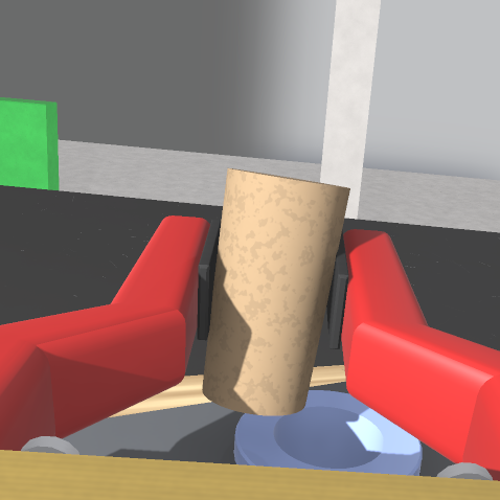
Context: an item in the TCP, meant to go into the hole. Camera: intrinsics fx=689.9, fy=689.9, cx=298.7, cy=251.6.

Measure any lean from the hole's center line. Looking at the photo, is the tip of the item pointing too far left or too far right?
It's pointing too far left.
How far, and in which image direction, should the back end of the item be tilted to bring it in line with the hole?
4° to the left
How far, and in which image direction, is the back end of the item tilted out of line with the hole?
4° to the right
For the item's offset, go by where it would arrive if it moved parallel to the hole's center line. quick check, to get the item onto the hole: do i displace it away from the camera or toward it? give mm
away from the camera, 3 mm
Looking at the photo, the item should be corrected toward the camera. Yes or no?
No
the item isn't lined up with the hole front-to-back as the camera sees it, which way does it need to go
back, away from the camera
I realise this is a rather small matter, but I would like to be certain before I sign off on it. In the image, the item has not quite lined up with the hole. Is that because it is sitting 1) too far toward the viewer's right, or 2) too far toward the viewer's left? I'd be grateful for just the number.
2
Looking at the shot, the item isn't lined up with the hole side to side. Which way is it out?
Left
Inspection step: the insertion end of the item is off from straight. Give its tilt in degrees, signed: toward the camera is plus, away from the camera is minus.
11°
